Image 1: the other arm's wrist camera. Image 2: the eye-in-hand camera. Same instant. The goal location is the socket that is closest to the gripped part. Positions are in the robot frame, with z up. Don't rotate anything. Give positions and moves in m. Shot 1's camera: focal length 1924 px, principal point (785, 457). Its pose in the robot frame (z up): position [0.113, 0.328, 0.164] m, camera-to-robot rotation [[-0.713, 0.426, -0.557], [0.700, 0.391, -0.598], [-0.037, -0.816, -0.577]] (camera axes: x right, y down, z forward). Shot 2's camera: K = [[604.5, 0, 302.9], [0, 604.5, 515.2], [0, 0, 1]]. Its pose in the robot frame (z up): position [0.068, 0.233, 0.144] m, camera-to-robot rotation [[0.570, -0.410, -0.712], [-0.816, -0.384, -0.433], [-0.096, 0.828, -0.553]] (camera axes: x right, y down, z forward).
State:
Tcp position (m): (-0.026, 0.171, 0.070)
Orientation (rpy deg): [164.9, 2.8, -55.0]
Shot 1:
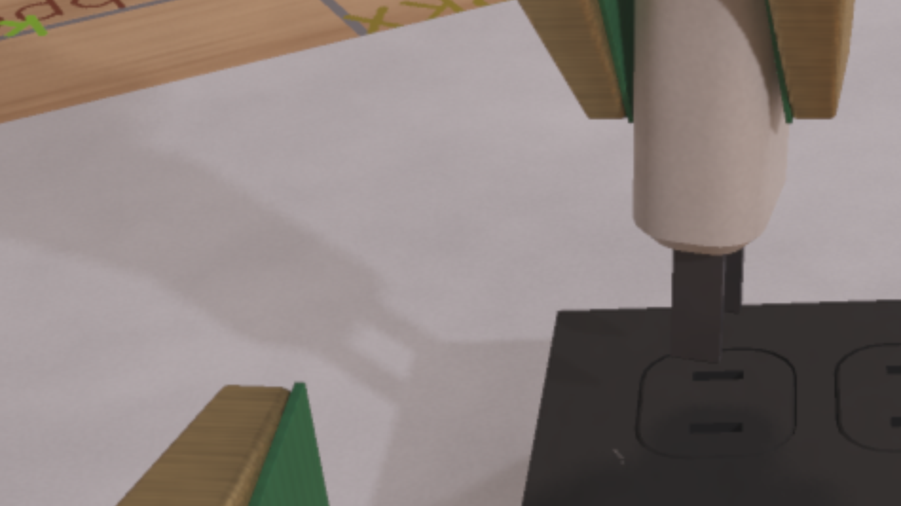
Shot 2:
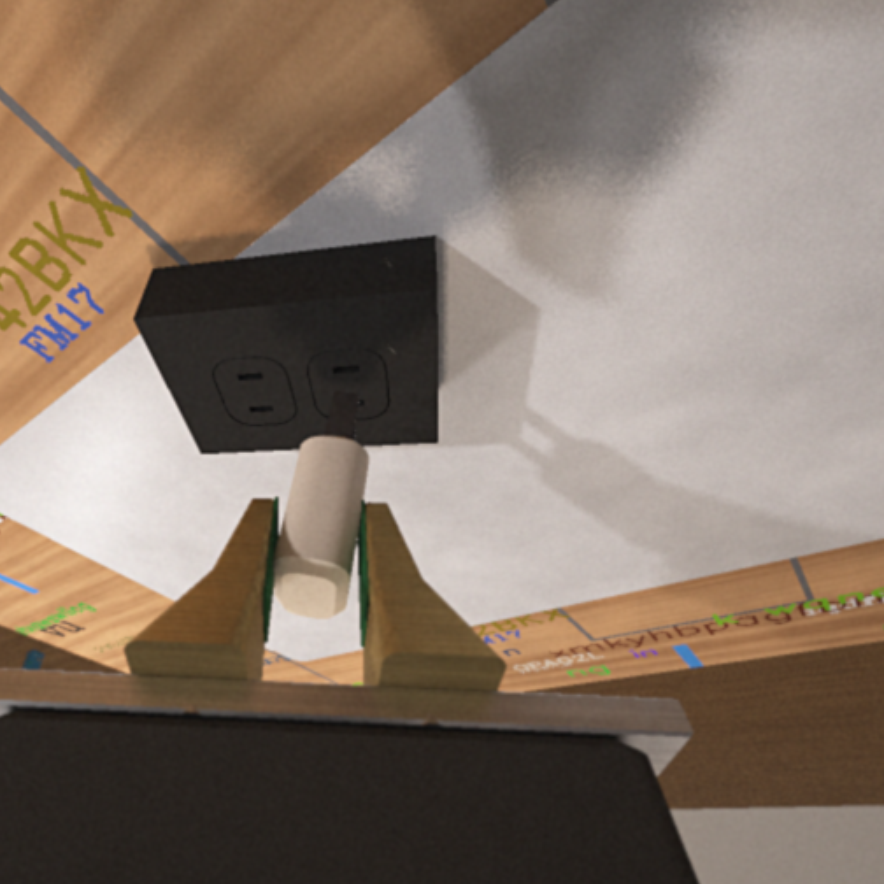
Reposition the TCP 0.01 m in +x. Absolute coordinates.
(-0.016, 0.171, 0.070)
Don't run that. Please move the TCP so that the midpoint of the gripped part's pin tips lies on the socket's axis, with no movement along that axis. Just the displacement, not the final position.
(-0.004, -0.003, 0.000)
